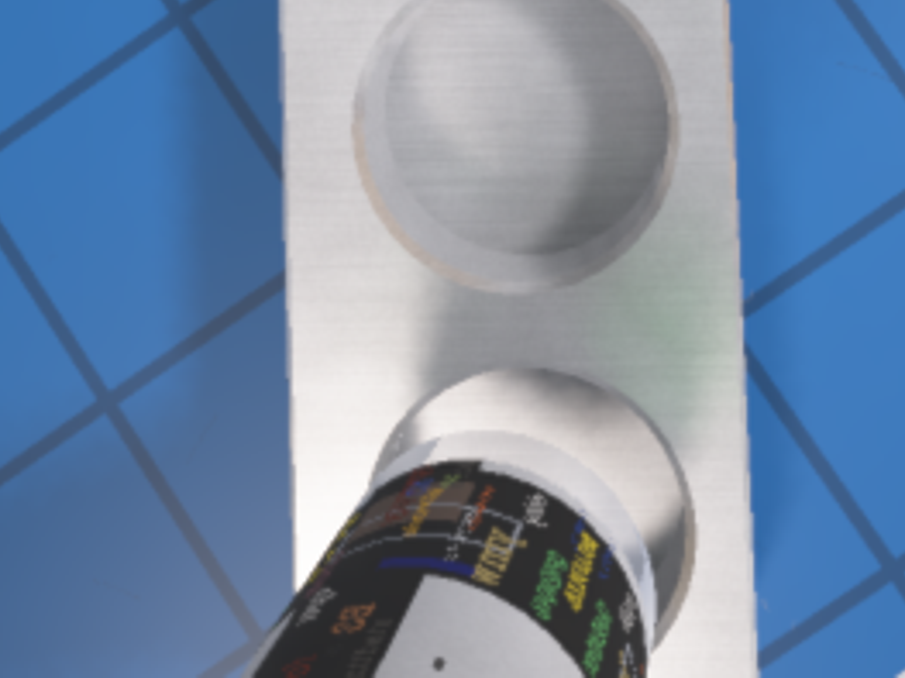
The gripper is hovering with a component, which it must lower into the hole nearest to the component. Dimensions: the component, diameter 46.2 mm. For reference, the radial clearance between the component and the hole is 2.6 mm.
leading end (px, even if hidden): (496, 585)
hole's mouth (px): (528, 531)
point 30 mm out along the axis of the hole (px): (510, 616)
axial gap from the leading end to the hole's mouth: 28.5 mm
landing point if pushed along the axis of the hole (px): (515, 508)
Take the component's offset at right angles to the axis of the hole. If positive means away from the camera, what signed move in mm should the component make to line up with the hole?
+3.0 mm
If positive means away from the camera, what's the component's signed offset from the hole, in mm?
-3.0 mm
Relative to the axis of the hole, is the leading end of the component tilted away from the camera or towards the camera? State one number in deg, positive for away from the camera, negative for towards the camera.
-4
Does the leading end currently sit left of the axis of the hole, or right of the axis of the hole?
left
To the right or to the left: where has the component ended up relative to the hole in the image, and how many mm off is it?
To the left, 2.9 mm
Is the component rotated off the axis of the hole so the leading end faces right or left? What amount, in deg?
right, 4 deg
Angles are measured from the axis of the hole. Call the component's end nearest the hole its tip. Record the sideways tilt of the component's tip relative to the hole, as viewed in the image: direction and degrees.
Right, 4°
